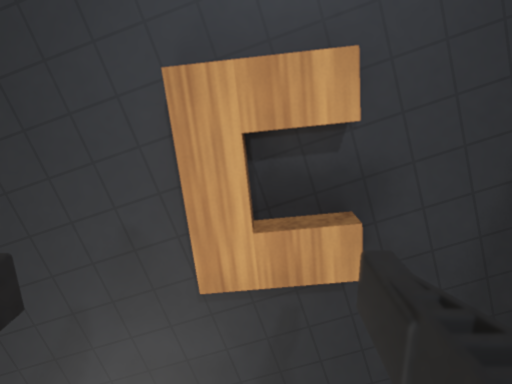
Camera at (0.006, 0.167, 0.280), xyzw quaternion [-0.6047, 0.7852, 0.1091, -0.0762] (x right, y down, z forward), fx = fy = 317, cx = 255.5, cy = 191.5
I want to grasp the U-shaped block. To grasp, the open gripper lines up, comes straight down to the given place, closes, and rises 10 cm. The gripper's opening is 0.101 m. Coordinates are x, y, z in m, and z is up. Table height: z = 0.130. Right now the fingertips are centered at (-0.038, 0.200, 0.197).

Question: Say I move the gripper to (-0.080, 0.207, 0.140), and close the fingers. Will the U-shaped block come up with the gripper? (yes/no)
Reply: no

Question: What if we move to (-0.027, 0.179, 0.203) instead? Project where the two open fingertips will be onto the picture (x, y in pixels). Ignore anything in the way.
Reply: (58, 244) and (440, 241)
